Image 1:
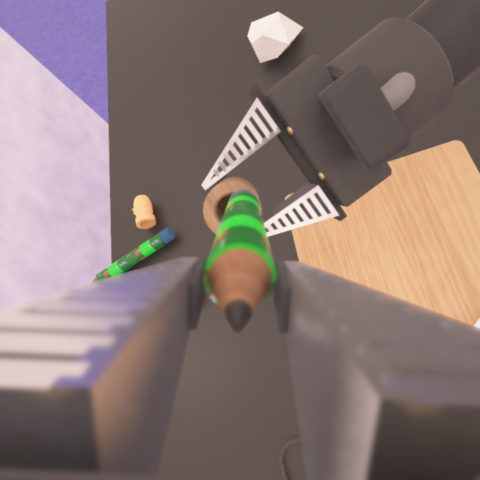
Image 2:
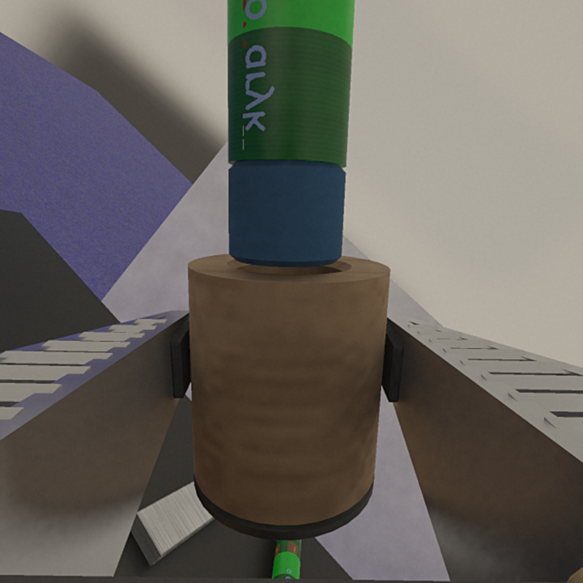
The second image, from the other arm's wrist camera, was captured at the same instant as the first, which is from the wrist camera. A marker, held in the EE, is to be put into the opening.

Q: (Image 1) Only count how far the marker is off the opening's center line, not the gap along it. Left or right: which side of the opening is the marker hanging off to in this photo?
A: right
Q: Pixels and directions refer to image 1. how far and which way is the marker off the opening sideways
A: 7 mm right
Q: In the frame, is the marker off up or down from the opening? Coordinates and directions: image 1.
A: up
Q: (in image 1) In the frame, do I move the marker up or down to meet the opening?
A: down
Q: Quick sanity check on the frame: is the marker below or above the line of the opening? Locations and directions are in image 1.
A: Above
